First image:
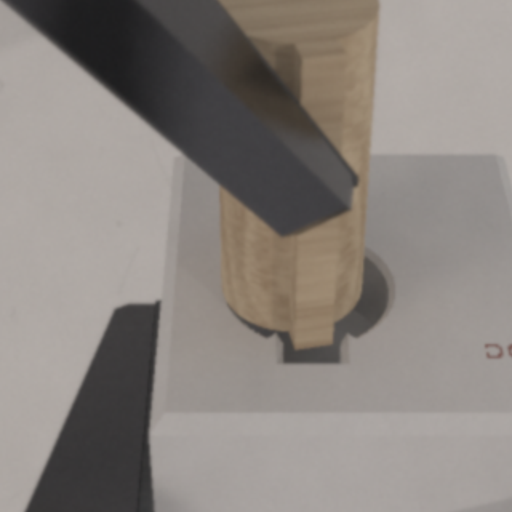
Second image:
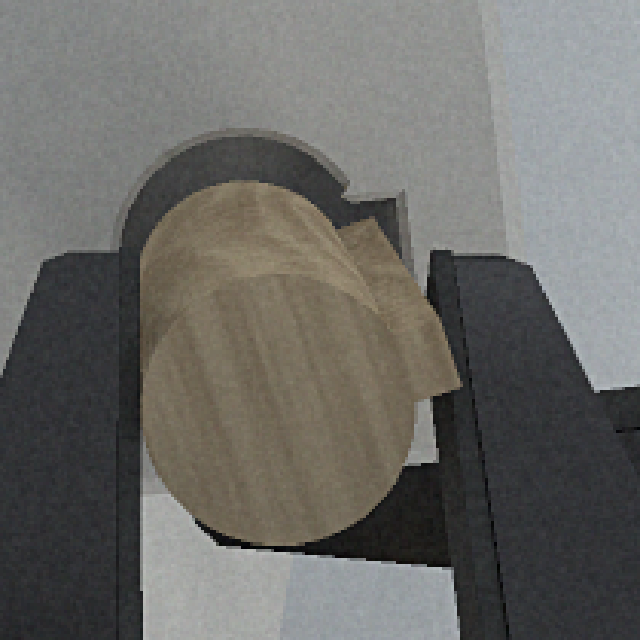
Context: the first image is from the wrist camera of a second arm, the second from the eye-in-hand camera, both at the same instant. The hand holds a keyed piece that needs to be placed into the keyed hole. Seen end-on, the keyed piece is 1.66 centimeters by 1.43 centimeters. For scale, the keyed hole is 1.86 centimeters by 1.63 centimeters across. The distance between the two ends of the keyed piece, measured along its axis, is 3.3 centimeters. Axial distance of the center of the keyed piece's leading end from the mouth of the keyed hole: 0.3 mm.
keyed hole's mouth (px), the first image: [309, 285]
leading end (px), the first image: [291, 282]
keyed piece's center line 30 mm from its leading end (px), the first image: [297, 27]
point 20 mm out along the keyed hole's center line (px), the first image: [314, 124]
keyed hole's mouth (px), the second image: [243, 260]
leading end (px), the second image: [244, 289]
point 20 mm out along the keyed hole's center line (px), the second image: [261, 324]
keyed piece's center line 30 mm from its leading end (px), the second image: [275, 398]
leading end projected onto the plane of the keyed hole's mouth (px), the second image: [244, 288]
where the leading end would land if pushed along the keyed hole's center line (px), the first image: [291, 285]
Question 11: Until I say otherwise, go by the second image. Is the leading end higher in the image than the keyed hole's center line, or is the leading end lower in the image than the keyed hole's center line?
lower
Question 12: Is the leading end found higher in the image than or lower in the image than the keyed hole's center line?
lower
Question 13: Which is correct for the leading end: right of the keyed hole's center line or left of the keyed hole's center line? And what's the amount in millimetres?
right, 0.1 mm
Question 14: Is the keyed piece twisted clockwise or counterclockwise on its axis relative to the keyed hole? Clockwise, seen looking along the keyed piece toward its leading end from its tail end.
counterclockwise
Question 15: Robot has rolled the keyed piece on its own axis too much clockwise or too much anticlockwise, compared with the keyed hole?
anticlockwise
